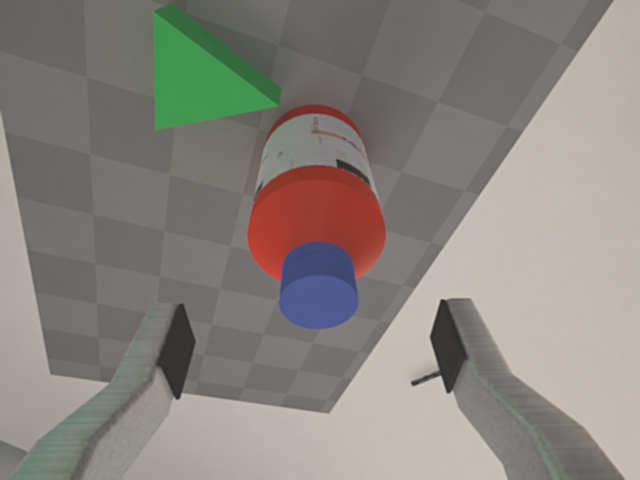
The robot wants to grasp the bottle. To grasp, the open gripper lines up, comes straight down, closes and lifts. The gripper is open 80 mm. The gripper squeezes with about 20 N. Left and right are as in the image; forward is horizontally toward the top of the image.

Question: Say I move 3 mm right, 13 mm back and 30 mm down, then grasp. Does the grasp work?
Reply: Yes
